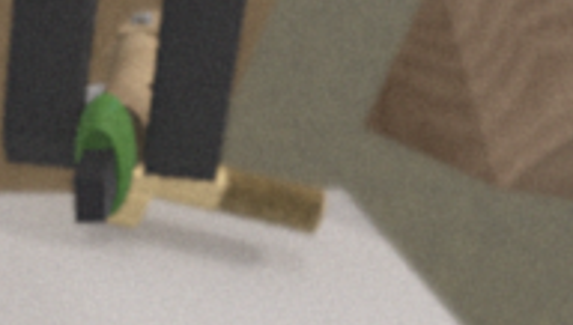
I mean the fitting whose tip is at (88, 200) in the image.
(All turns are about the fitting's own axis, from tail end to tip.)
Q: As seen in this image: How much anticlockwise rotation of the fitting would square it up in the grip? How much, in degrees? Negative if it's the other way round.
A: -9
